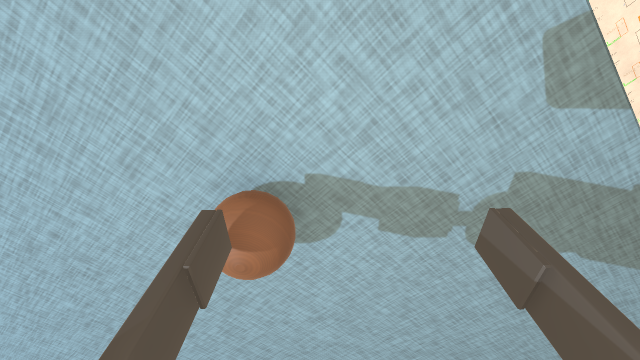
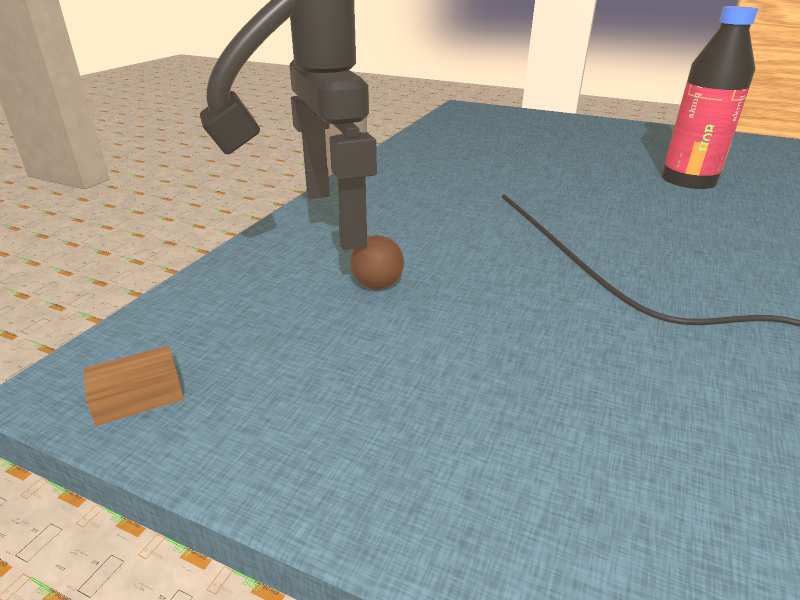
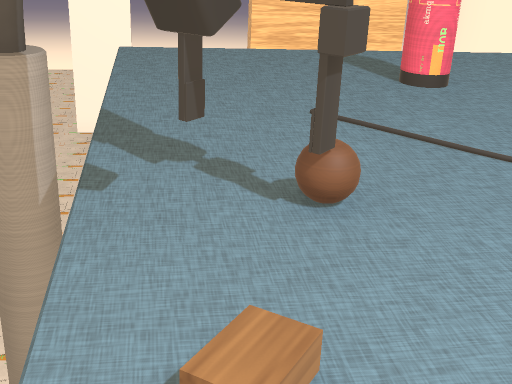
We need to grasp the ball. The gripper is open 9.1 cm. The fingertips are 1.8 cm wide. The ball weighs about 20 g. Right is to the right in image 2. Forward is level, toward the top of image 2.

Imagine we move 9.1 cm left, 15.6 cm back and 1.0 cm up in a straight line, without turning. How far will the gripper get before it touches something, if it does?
All the way
